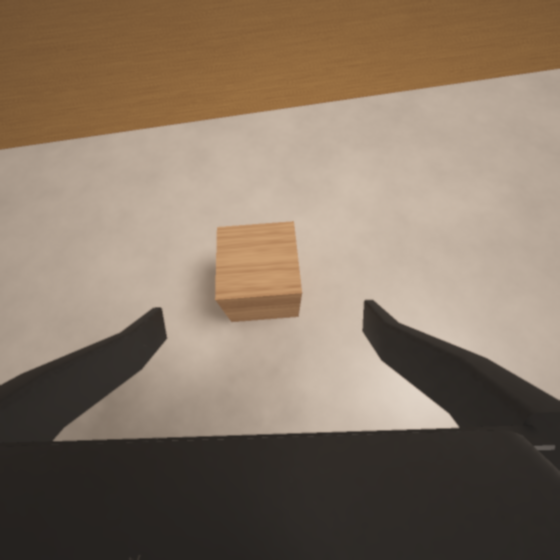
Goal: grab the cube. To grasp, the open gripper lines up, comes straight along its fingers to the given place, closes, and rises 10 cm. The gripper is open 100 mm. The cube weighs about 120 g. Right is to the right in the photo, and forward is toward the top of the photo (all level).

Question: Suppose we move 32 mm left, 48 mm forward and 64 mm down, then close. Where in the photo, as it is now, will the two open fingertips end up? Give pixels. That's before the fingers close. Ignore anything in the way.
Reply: (168, 285) and (293, 280)

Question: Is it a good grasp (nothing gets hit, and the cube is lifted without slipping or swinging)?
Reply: No.
